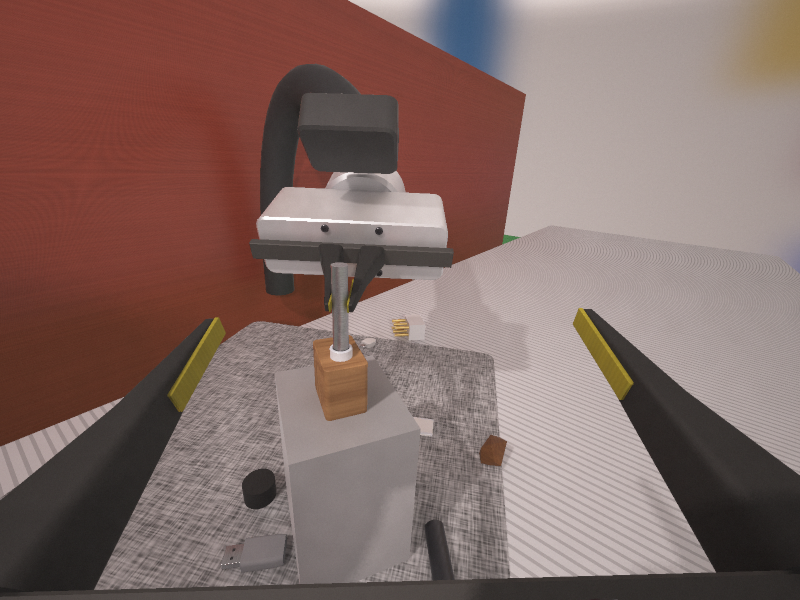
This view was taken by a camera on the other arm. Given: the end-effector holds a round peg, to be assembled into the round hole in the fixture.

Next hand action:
It's lined up and straight, so push it straight in.

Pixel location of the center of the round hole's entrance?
(341, 347)

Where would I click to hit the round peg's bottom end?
(341, 346)

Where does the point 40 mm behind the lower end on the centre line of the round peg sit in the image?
(339, 279)

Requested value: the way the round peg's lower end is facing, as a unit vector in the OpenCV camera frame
[-0.05, 0.93, 0.37]

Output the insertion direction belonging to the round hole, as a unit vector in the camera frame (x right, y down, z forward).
[-0.05, 0.93, 0.37]

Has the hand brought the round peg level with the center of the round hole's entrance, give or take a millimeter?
Yes

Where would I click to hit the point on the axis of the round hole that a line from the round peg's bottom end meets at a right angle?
(341, 346)

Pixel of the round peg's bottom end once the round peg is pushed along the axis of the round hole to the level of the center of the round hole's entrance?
(341, 347)

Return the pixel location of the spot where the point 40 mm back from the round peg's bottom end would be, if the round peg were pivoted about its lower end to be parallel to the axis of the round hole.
(339, 279)
